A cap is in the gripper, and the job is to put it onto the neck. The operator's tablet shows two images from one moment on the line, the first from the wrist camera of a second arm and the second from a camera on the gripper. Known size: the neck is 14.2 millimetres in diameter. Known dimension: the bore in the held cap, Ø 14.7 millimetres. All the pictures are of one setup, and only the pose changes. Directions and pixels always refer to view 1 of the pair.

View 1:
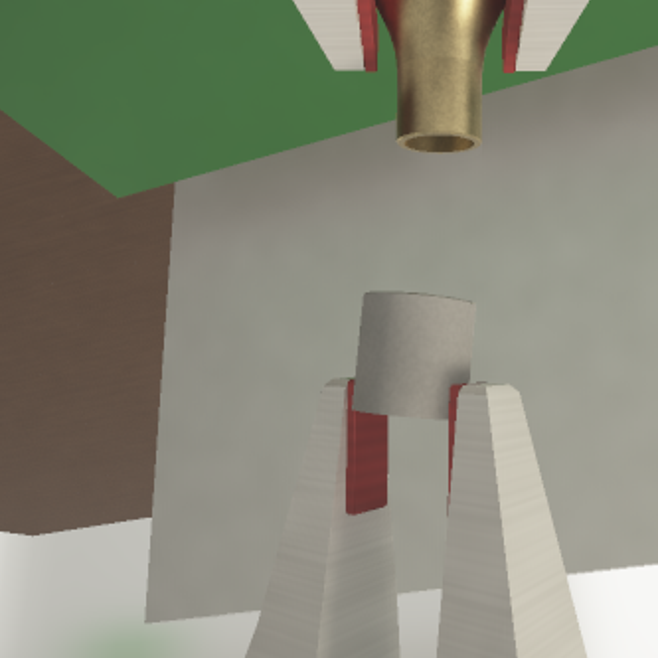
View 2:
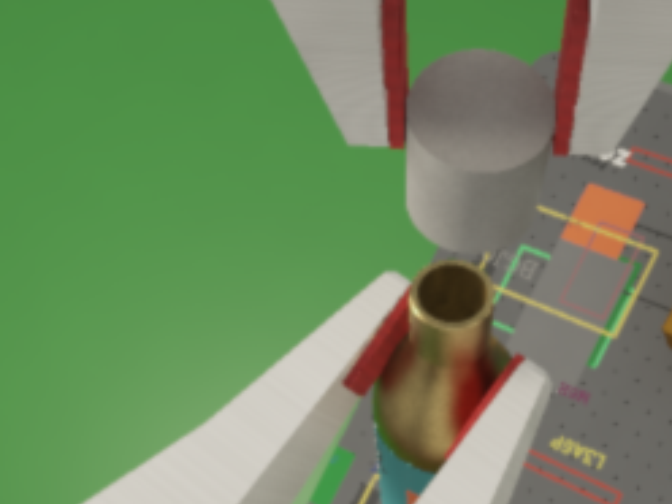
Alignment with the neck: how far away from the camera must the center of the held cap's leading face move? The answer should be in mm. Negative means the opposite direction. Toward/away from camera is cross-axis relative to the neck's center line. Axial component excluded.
0.2

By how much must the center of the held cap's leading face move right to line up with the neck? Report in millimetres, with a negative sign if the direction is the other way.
3.0

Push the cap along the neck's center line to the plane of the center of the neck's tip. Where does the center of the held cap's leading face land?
(421, 143)

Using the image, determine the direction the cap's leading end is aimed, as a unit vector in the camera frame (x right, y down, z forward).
[0.09, -0.99, 0.09]

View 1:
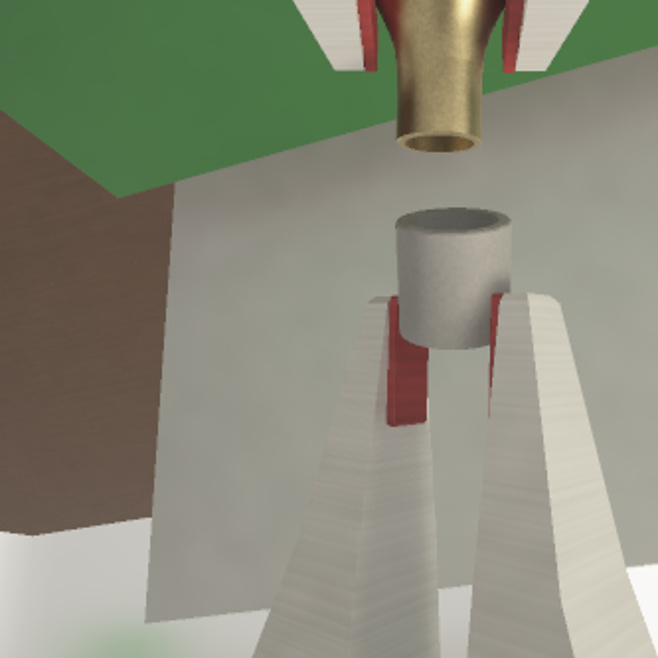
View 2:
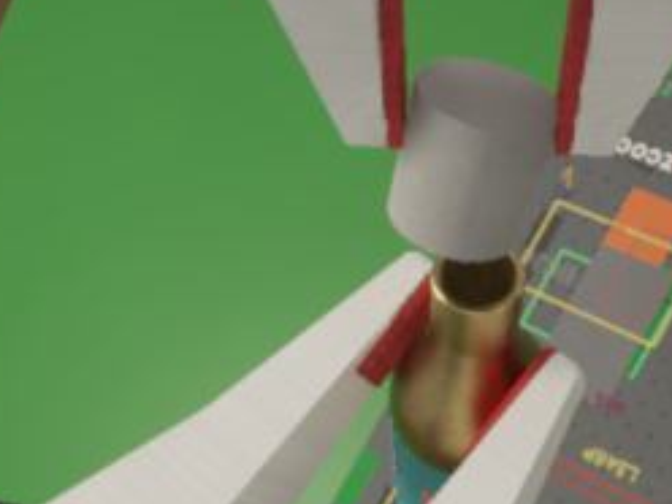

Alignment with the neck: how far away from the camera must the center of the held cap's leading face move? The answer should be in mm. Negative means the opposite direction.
3.1

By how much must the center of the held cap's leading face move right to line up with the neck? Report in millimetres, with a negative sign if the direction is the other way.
-2.4

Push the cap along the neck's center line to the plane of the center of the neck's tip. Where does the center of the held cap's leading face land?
(453, 139)

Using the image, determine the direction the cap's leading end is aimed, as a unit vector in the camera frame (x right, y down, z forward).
[-0.02, -0.94, -0.34]

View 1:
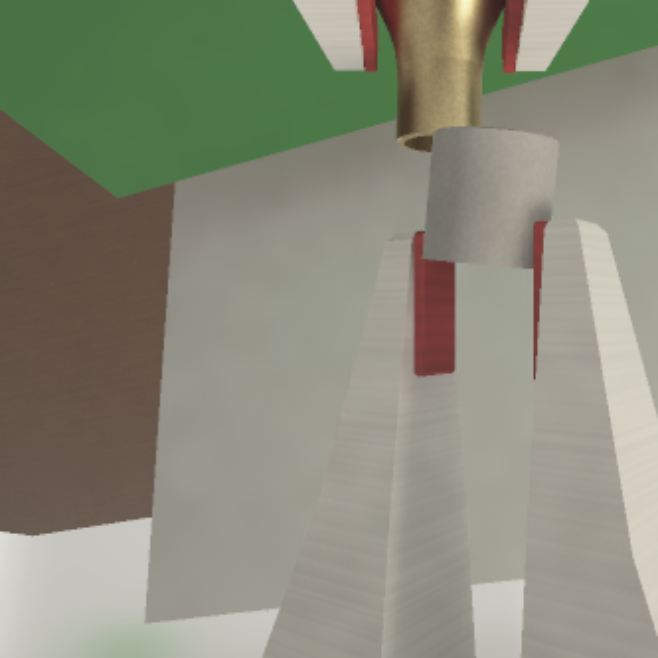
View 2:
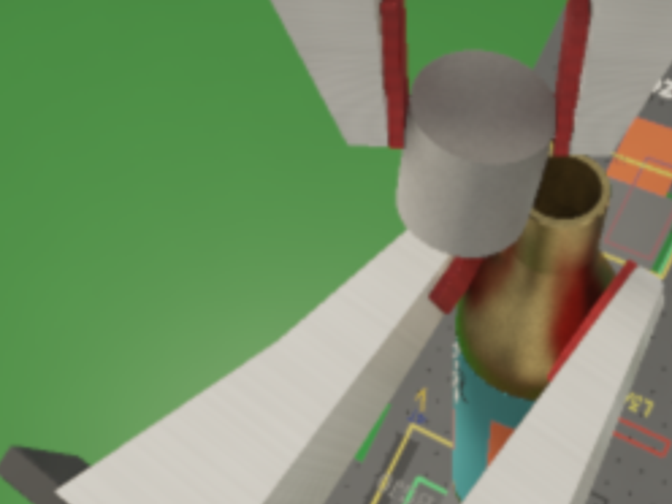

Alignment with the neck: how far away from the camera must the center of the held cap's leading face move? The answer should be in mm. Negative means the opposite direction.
12.3

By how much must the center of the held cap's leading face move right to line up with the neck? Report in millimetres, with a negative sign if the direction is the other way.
-8.9

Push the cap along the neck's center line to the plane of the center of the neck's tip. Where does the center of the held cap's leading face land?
(496, 123)

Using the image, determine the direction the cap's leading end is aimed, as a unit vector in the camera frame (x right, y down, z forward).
[0.09, -0.99, -0.08]

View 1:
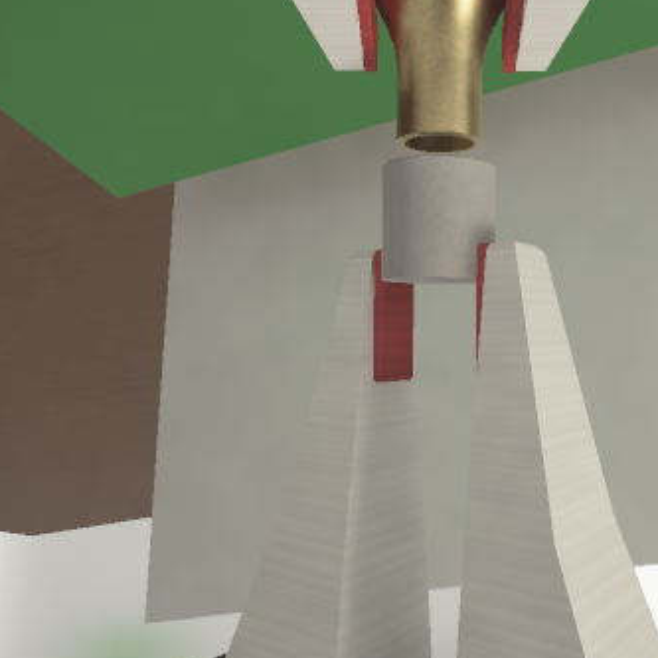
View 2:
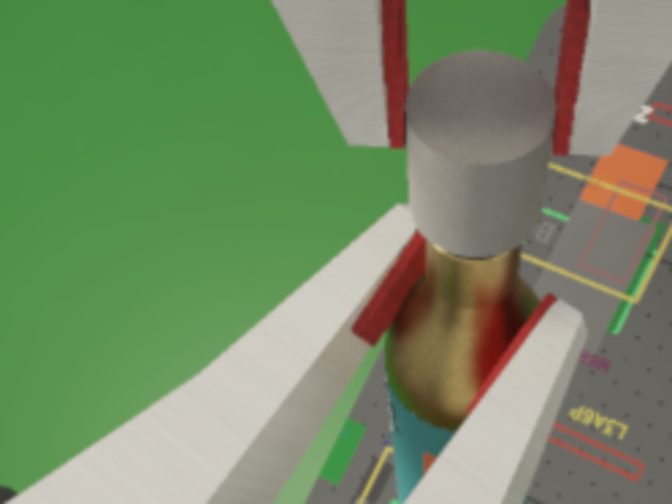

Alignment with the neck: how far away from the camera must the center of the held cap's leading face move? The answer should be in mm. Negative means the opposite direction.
0.0

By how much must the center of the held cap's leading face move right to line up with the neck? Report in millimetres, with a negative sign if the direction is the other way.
0.0

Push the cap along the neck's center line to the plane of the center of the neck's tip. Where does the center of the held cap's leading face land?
(439, 144)

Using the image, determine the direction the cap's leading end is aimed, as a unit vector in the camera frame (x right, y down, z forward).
[0.01, -1.00, 0.02]
